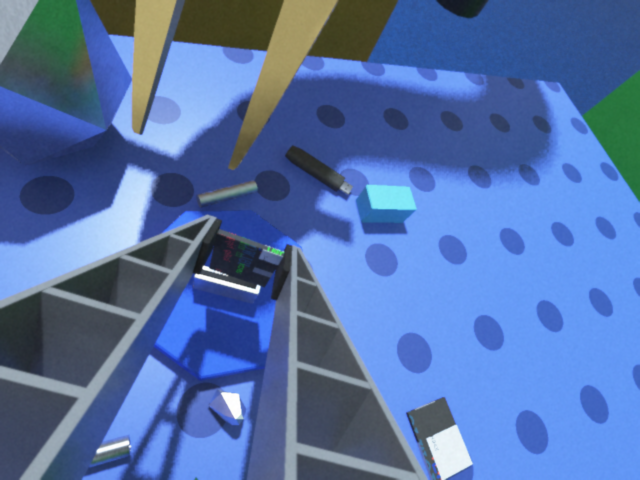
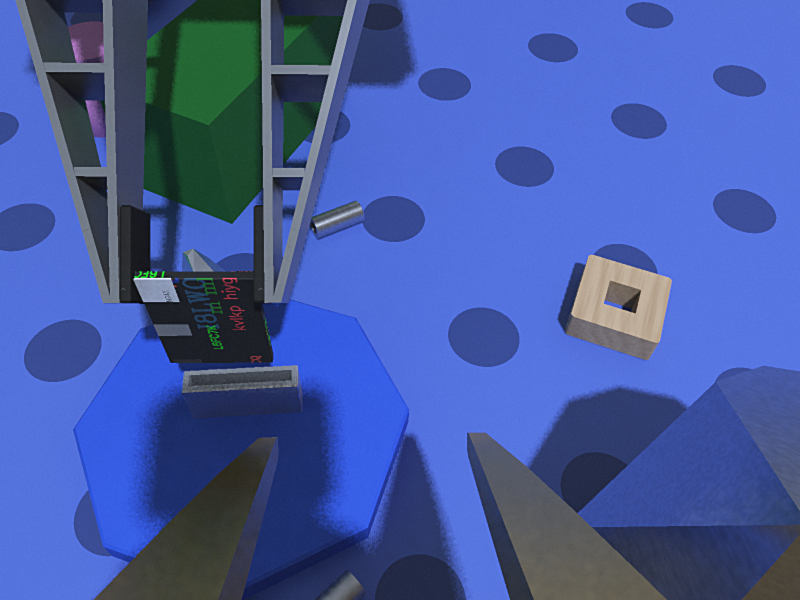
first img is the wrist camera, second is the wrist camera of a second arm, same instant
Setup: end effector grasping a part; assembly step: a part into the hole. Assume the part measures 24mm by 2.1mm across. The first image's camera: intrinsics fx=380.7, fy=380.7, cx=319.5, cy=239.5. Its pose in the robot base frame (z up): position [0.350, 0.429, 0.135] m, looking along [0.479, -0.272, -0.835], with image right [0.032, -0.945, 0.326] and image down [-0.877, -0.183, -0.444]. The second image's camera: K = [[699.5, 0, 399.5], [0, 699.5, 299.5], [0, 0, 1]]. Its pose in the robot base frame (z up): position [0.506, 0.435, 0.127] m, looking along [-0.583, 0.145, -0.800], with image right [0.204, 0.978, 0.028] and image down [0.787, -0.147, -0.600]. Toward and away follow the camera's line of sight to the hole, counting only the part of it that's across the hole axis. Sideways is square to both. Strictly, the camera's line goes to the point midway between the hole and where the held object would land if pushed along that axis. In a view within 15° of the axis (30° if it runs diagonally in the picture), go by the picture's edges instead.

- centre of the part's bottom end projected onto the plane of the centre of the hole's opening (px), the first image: (235, 282)
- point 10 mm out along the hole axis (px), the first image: (232, 270)
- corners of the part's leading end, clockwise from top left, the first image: (210, 264), (265, 283), (264, 287), (208, 269)
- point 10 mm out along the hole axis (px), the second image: (233, 356)
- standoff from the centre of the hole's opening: 8 mm
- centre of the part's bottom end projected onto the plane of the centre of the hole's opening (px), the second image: (228, 375)
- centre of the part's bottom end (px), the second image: (222, 359)
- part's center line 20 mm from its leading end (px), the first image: (245, 256)
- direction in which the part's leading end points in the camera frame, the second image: [-0.03, 0.60, 0.80]
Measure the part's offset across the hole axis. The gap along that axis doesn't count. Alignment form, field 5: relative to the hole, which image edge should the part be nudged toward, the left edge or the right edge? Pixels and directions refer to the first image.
Left edge
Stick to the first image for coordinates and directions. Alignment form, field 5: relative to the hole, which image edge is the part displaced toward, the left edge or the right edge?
Right edge
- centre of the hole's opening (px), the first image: (228, 279)
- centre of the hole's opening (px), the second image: (240, 377)
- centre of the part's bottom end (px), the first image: (237, 276)
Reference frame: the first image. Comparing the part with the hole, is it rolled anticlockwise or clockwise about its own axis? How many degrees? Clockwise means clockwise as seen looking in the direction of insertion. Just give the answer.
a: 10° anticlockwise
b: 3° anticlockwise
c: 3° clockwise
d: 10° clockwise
c
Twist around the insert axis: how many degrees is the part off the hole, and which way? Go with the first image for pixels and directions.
3°, clockwise
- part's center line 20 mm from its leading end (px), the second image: (206, 309)
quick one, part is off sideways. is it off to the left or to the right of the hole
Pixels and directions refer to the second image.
to the left
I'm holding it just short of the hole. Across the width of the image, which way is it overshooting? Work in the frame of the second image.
To the left.
